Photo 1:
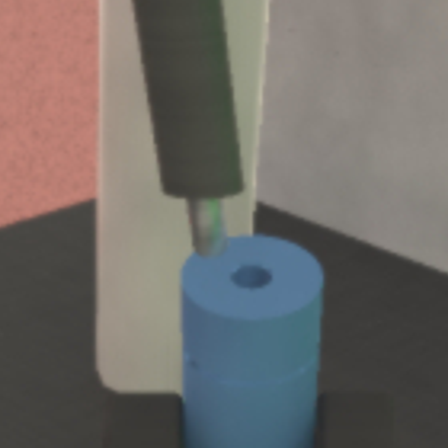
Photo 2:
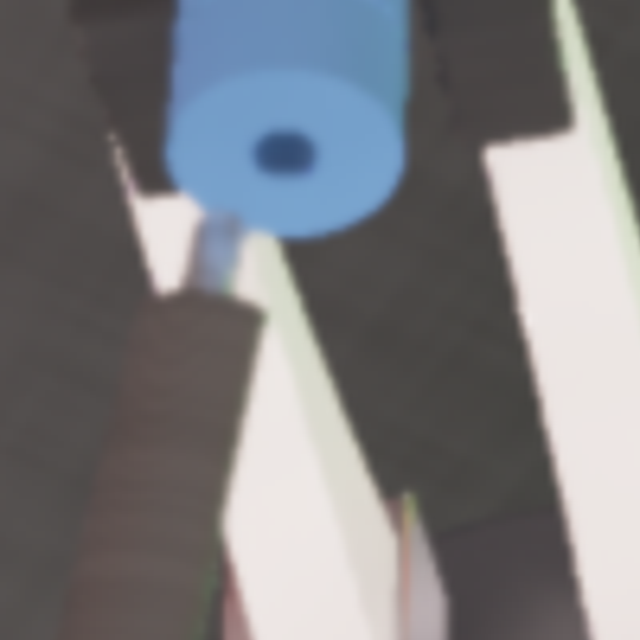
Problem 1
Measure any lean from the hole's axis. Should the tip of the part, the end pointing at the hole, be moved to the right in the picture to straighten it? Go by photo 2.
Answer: No
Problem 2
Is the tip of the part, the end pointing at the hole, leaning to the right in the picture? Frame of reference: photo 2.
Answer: Yes
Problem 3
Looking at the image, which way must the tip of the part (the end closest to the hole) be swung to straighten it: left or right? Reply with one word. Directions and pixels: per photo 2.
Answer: left
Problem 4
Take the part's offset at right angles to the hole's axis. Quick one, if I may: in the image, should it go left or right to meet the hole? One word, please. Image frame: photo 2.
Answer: right
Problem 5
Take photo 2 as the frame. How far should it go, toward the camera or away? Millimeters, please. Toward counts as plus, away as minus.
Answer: +2 mm
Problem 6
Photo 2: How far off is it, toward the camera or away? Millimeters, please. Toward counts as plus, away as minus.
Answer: -2 mm
